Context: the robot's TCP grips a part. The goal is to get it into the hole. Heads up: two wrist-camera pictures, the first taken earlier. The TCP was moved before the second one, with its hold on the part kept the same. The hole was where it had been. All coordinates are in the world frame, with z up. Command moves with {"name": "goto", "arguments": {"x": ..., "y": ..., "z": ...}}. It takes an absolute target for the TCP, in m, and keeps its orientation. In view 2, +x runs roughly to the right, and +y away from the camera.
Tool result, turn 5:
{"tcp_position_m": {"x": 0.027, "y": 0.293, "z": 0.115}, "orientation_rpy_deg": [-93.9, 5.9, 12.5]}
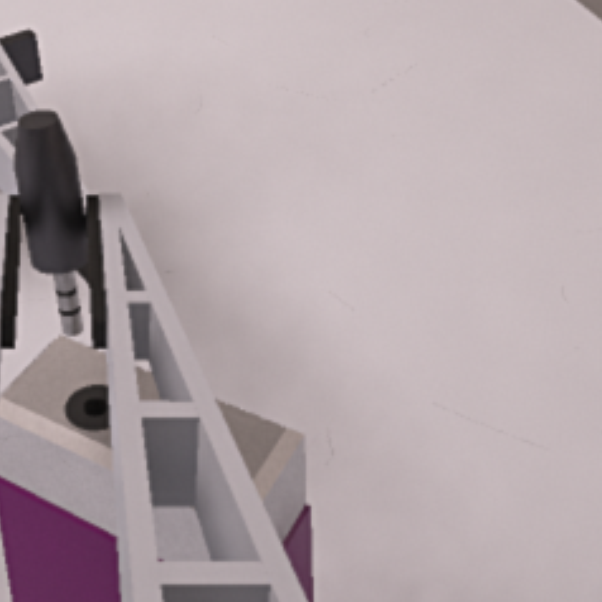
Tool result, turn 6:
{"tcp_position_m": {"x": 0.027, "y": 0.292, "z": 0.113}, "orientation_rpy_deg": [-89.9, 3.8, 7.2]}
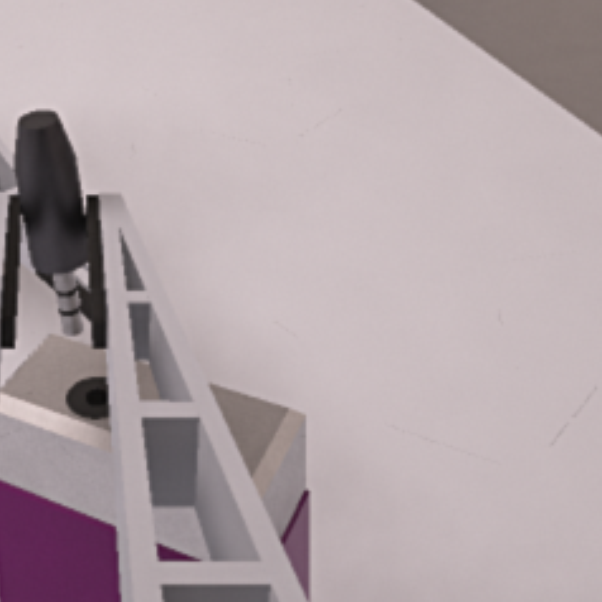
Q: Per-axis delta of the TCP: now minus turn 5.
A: {"x": 0.000, "y": -0.001, "z": -0.002}
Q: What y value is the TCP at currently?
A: 0.292
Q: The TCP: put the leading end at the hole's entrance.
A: {"name": "goto", "arguments": {"x": 0.031, "y": 0.286, "z": 0.106}}
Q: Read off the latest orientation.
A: [-89.9, 3.8, 7.2]
